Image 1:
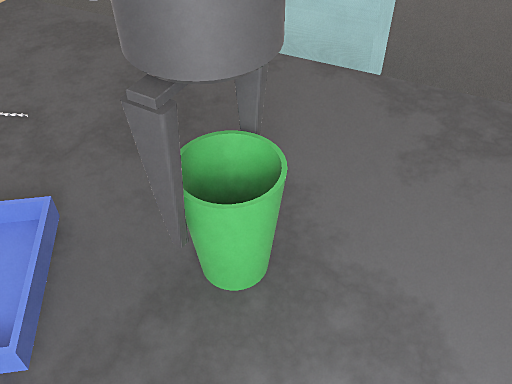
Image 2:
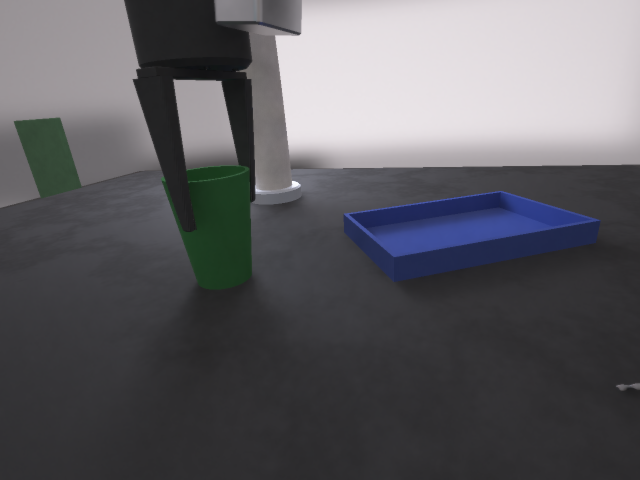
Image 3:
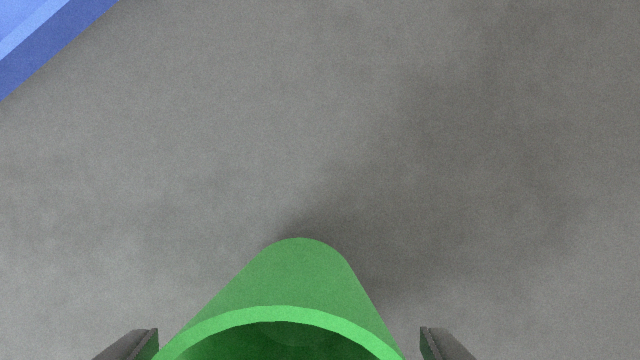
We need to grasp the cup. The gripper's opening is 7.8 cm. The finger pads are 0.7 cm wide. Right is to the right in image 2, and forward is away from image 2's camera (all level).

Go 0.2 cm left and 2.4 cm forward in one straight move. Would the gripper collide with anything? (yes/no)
yes
